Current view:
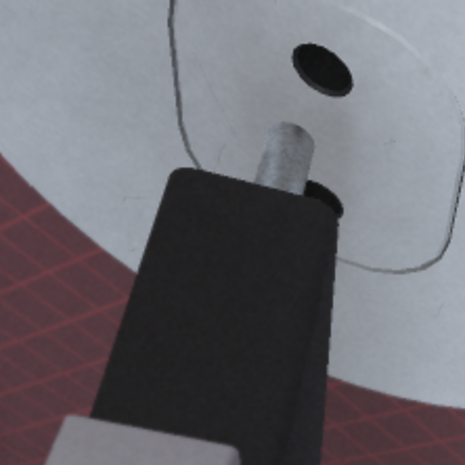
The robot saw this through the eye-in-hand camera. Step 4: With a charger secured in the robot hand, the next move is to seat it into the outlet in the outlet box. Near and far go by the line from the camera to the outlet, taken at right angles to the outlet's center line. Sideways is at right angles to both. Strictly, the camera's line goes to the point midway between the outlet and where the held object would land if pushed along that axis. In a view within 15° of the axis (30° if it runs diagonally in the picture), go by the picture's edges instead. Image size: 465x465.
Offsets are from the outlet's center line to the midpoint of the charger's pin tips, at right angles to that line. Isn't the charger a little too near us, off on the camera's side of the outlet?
No
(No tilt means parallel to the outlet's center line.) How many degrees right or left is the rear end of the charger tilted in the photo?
9° right.
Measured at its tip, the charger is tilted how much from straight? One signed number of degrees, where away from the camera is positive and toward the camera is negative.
+9°
